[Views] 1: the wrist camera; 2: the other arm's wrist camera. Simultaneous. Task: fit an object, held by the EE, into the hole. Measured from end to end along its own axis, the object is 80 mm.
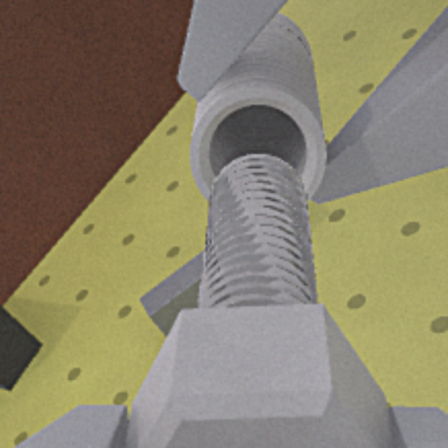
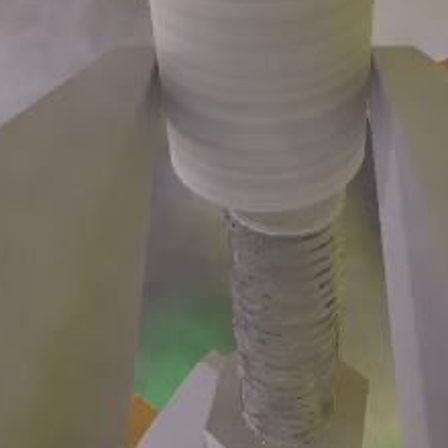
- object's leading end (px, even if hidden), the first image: [258, 200]
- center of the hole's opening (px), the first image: [258, 159]
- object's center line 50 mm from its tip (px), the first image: [257, 351]
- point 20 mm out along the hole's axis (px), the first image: [257, 204]
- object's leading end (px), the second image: [284, 186]
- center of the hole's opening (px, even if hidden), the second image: [267, 143]
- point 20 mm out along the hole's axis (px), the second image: [270, 237]
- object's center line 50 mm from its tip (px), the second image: [288, 371]
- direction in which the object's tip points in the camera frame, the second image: [-0.03, -0.80, -0.59]
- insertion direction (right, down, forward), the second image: [-0.03, -0.80, -0.59]
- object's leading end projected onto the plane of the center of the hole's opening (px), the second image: [283, 131]
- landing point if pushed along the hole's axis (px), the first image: [258, 176]

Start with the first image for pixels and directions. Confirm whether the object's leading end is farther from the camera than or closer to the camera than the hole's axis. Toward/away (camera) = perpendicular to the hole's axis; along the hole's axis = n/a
farther

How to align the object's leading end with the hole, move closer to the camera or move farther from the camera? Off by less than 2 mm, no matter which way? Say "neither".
closer

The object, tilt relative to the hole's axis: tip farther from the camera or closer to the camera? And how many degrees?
0 deg
